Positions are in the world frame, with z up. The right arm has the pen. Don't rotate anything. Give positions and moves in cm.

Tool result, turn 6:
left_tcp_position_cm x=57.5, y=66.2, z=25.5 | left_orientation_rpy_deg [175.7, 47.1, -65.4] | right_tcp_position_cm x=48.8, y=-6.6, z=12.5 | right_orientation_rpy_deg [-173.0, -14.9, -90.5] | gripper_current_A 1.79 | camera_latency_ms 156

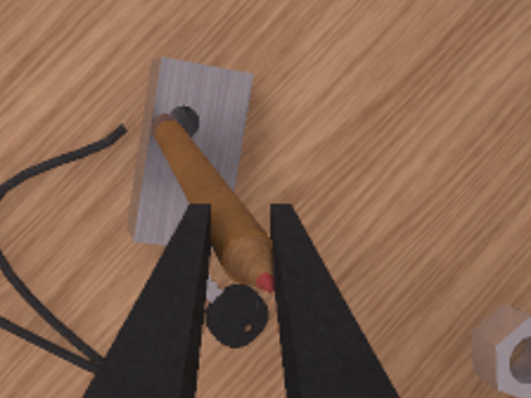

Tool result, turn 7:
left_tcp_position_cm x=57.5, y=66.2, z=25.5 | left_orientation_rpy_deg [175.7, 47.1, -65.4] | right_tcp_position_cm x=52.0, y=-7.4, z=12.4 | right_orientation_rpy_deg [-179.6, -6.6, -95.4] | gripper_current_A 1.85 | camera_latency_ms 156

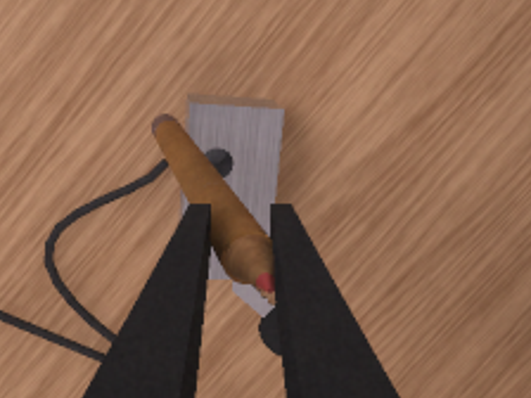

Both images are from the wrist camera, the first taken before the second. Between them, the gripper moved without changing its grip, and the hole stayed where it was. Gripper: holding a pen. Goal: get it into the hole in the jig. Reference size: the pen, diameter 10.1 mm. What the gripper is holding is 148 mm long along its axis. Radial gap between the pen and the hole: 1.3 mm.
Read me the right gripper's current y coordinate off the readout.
-7.4
